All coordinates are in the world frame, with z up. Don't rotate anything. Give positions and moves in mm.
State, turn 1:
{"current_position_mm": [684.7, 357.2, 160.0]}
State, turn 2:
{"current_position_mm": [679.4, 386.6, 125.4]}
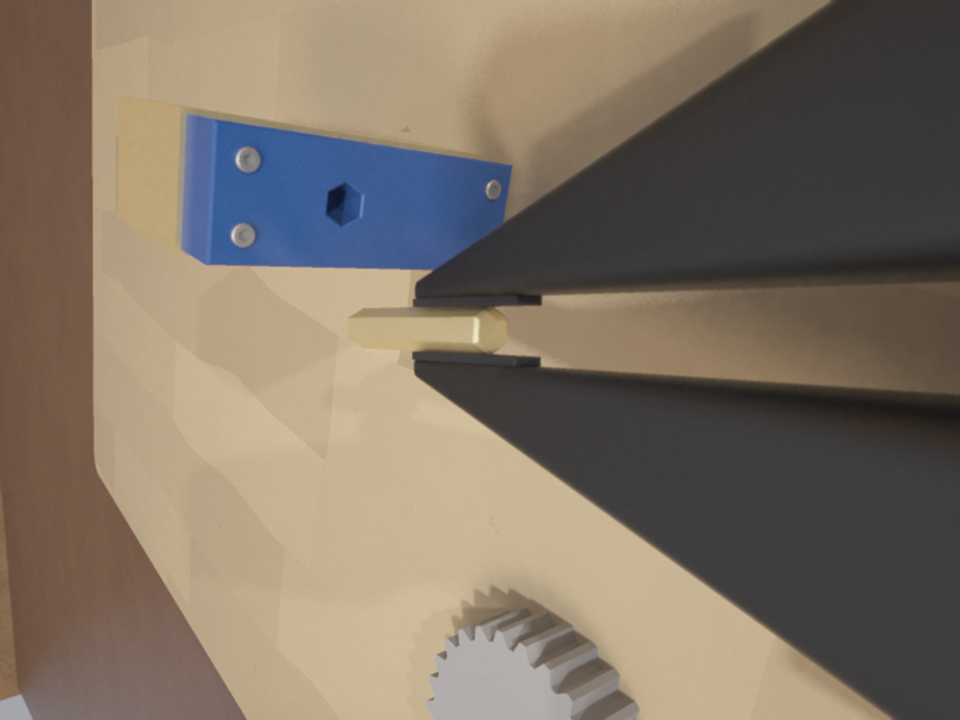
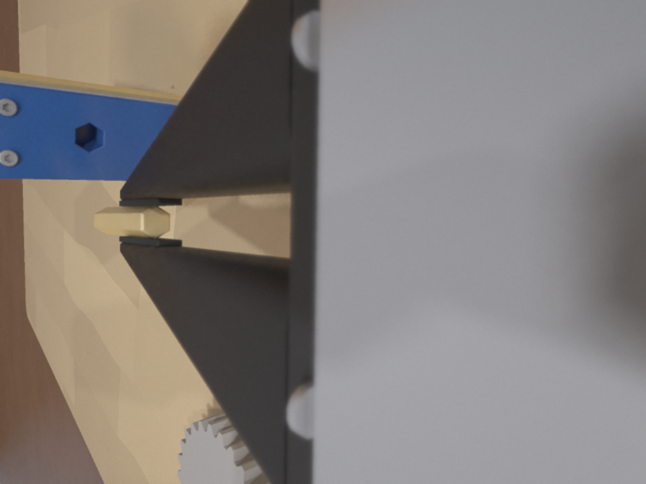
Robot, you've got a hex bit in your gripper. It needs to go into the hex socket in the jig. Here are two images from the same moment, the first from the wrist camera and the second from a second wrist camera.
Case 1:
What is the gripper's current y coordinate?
386.6 mm

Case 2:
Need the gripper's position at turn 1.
[684.7, 357.2, 160.0]
